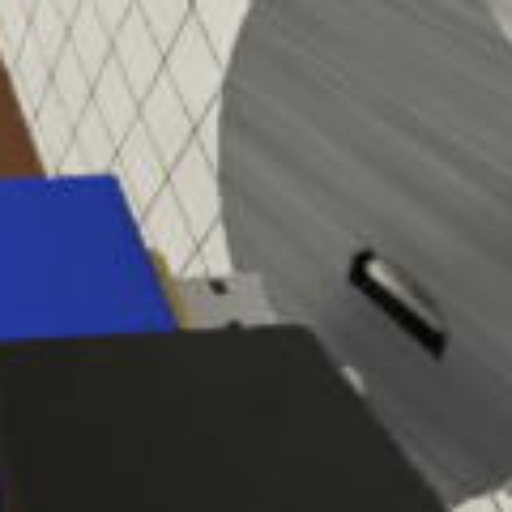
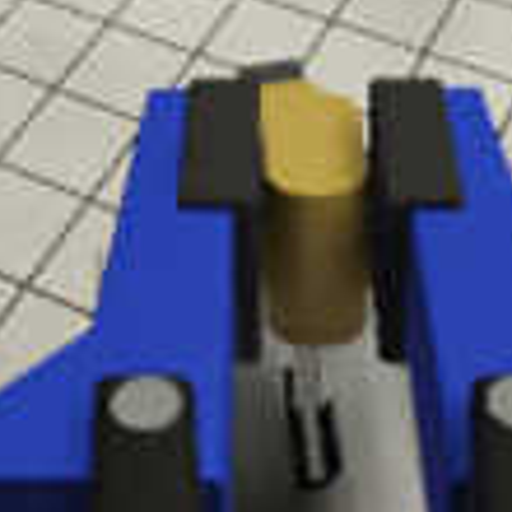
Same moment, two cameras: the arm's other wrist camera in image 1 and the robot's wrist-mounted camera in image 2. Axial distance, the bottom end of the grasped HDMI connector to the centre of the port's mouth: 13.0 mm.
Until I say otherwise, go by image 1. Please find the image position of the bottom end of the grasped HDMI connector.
(270, 323)
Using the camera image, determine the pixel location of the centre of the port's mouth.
(396, 297)
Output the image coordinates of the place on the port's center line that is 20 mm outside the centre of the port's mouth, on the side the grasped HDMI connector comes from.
(199, 339)
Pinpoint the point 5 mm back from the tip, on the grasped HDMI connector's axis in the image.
(215, 326)
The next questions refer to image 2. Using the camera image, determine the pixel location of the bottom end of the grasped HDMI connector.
(314, 355)
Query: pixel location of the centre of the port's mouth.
(311, 425)
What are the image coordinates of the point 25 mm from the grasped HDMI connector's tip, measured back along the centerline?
(315, 152)
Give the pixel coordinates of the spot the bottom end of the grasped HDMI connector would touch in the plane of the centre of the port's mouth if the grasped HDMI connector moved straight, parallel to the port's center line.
(312, 425)
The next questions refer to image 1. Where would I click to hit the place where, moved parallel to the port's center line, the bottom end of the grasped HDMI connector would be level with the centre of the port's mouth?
(396, 297)
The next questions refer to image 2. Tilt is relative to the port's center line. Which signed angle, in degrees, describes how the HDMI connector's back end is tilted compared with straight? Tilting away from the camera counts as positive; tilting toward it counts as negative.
+13.2°
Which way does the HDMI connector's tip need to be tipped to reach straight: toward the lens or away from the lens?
Away from the lens, by 13.2°.
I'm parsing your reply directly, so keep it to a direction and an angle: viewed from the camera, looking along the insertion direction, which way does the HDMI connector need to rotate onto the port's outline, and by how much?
counterclockwise 5.2°
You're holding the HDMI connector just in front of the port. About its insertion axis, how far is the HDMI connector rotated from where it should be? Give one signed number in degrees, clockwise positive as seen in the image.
+5.2°
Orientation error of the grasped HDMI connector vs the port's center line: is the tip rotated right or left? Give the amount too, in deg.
right, 1.4°
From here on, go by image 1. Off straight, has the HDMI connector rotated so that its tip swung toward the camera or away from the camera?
Toward the camera
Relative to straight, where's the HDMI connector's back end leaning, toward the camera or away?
It's leaning away from the camera.
